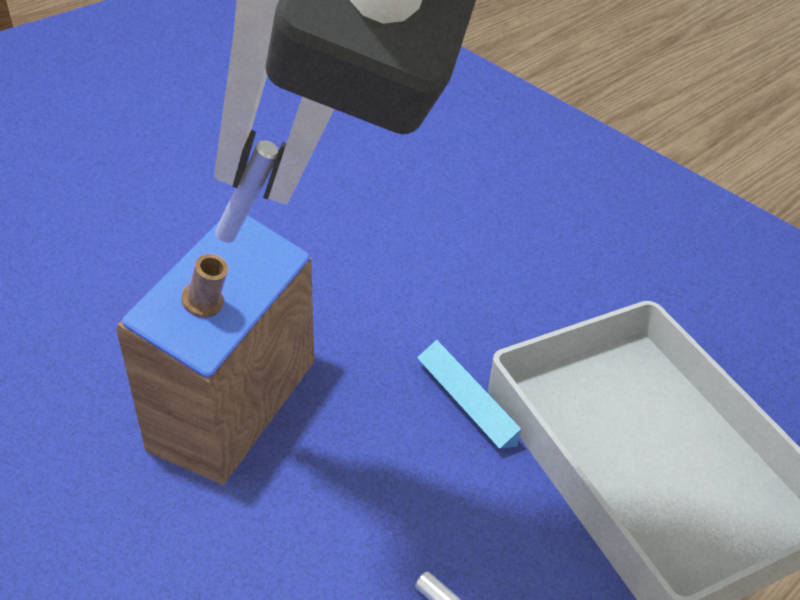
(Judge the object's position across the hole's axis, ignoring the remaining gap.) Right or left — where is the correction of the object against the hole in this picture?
Left

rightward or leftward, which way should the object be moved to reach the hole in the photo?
leftward

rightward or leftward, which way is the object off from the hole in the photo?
rightward

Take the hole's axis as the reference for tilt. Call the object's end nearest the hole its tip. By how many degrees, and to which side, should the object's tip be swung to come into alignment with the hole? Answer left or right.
7 degrees, right

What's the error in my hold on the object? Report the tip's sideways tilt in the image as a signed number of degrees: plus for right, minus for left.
-7°

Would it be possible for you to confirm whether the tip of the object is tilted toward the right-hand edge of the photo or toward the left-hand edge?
It is tilted toward the left-hand edge.

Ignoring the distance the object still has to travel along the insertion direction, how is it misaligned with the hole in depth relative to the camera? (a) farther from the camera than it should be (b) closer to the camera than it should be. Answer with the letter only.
a

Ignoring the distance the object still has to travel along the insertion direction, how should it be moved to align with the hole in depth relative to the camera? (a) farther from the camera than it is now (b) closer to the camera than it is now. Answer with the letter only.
b
